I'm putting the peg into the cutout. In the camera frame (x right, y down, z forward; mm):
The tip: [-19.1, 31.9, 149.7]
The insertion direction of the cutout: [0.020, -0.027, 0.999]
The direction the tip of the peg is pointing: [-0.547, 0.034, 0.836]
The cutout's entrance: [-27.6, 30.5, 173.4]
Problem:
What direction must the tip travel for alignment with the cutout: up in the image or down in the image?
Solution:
Up
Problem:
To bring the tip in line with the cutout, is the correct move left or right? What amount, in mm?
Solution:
9.0 mm left
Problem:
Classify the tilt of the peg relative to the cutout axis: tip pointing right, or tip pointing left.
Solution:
Left
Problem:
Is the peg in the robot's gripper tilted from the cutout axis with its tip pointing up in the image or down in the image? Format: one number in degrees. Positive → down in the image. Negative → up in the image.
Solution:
3.3
